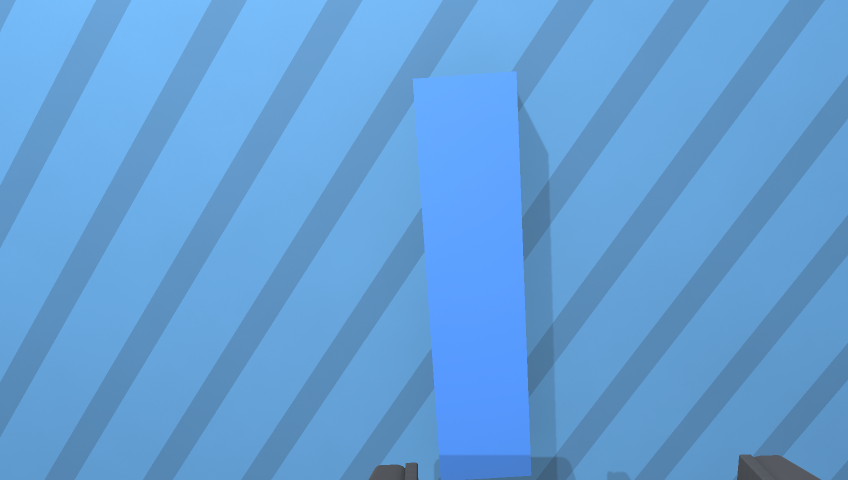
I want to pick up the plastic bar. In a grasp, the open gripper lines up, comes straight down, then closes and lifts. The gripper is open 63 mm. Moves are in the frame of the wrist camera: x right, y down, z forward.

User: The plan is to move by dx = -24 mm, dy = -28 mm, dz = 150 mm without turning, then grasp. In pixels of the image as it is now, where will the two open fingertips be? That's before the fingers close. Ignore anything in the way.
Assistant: (368, 283) and (507, 280)

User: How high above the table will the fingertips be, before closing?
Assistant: 7 mm

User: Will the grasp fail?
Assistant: Yes.

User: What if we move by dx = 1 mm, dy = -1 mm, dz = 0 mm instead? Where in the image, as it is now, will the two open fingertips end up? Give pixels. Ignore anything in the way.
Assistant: (424, 477) and (742, 469)

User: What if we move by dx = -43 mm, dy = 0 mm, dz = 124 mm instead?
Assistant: (316, 355) and (469, 352)

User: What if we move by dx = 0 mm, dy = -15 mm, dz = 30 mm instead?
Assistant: (419, 371) and (672, 364)

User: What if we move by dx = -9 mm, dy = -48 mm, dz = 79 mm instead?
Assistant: (395, 240) and (583, 235)

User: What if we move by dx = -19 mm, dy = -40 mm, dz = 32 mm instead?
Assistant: (346, 268) and (594, 262)
